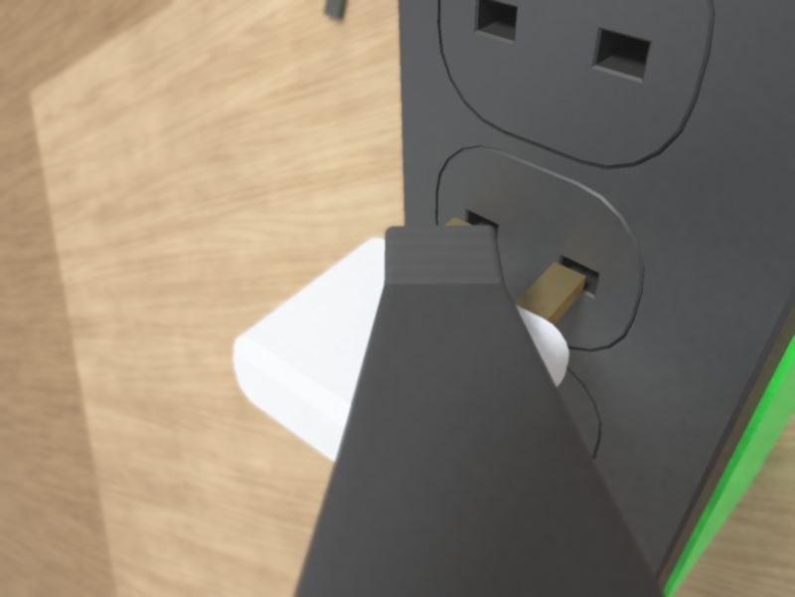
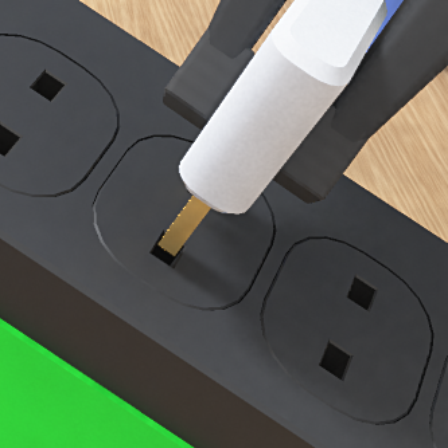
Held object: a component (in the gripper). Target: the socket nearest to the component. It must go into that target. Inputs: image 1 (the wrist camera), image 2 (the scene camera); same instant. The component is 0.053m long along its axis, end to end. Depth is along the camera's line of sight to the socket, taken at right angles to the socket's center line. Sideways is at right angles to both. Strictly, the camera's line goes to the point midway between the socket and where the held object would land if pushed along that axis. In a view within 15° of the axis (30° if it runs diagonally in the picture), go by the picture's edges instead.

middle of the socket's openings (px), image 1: (527, 251)
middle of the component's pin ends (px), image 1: (517, 252)
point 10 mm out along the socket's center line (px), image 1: (494, 276)
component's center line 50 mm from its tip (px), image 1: (339, 421)
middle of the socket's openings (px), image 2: (187, 217)
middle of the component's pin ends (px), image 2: (188, 217)
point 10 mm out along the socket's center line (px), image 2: (210, 187)
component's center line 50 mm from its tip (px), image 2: (329, 26)
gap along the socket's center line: 1.4 mm
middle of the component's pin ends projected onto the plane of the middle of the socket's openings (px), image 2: (185, 221)
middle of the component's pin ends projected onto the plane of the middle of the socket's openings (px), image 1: (521, 248)
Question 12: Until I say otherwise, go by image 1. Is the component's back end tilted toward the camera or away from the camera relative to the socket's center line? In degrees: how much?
toward, 3°
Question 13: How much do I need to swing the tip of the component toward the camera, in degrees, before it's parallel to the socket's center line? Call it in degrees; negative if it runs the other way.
3
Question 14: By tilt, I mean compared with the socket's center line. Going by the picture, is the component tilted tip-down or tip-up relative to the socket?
tip-up
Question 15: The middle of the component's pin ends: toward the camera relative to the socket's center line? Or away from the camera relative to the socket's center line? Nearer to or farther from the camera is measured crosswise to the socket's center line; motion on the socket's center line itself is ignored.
away
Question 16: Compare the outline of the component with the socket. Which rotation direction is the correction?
Counterclockwise
